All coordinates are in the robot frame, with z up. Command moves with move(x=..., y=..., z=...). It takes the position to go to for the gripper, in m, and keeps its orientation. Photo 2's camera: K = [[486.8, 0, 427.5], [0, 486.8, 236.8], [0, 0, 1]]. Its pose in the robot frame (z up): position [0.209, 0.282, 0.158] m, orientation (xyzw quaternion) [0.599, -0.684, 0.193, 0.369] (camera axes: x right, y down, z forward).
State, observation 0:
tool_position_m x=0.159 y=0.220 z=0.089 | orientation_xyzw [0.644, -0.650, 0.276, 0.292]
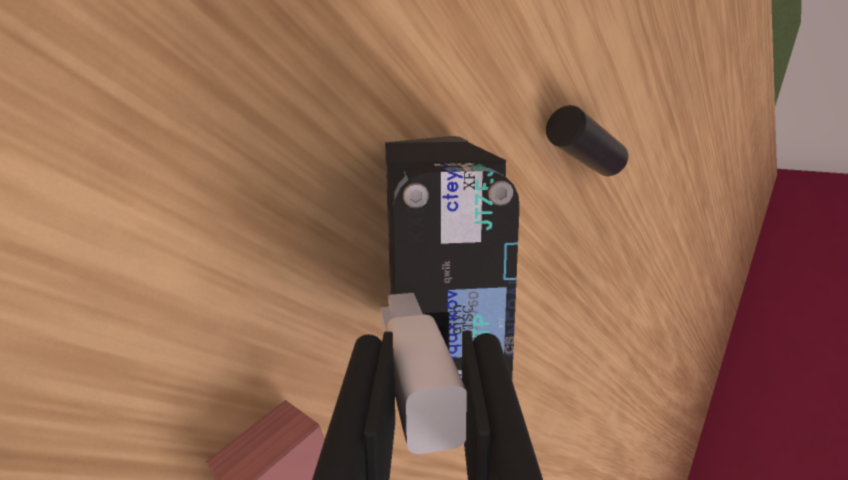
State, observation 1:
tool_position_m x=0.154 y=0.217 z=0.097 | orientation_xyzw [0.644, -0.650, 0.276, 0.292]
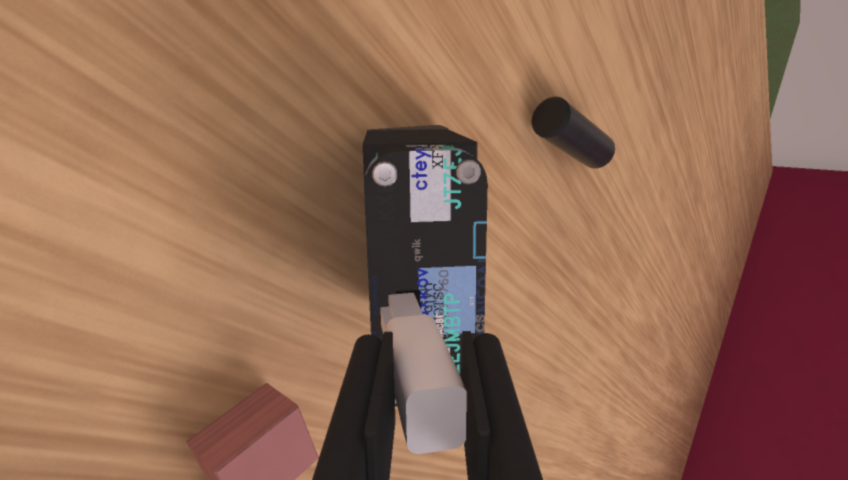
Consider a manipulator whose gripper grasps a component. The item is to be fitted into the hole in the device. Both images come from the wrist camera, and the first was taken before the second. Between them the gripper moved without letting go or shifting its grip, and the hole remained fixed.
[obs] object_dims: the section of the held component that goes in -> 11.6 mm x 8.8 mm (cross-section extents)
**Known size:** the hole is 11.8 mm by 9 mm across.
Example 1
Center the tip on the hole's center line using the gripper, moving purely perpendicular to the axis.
move(x=0.152, y=0.215, z=0.099)
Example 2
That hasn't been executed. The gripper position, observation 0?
x=0.159 y=0.220 z=0.089
